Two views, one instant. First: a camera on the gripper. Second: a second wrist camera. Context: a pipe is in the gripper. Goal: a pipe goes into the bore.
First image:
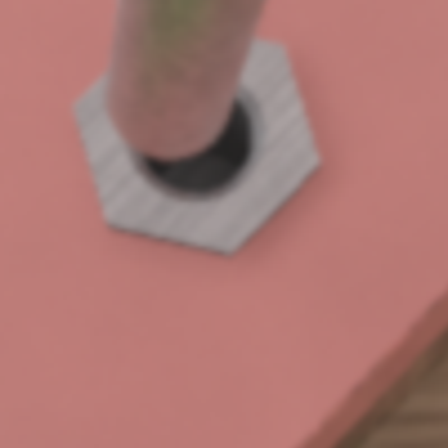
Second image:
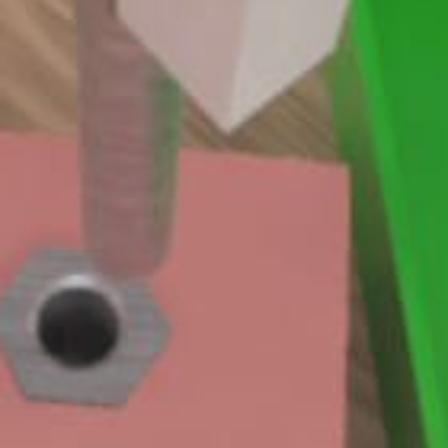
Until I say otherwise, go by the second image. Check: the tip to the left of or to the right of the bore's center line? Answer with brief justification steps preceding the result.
Tip at (126, 240), bore at (78, 323)
Gap along the axis ≈ 22.4 mm
Pushed straight in, it lands at (109, 315)
Its miss has a component of 28.9 px to the right
Scale that way ≈ 8.33 px/mm
Offset = 28.9 / 8.33 = 3.5 mm
So: Right
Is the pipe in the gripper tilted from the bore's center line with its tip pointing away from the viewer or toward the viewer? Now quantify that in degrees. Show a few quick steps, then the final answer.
If it were straight, the pipe would be seen about 24° from end-on
It's seen about 28° from end-on
Its back end leans 28 - 24 = 4° away from the viewer, so its tip points toward the viewer
So: 4° toward
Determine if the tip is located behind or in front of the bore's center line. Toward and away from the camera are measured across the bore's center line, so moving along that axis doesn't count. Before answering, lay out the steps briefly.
The second image: tip at (126, 240), bore at (78, 323)
The first image: tip at (167, 98), bore at (196, 134)
Let g be the gap along the axis, d the offset away from the second image's camera, and s the offset to the right in the second image
s ≈ 3.5 mm
In the second image it looks 9.5 mm out along the axis: 0.35 g + 0.93 d - 0.03 s = 9.5
In the first image it looks 3.0 mm out along the axis: 0.28 g - 0.8 d - 0.54 s = 3.0
Solving: g = 22.6 mm, d = 1.8 mm
So: Behind
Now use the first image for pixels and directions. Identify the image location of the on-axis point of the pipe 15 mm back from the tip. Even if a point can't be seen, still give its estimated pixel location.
(182, 33)
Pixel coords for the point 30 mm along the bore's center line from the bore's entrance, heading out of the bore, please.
(183, 21)
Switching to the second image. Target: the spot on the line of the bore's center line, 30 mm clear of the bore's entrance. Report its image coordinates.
(96, 219)
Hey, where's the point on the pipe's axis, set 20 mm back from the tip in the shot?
(129, 139)
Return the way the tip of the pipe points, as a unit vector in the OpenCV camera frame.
[-0.01, 0.41, 0.91]
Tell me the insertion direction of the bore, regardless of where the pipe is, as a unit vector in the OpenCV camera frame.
[-0.09, 0.33, 0.94]
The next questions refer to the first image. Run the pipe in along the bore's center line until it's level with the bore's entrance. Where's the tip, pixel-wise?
(178, 173)
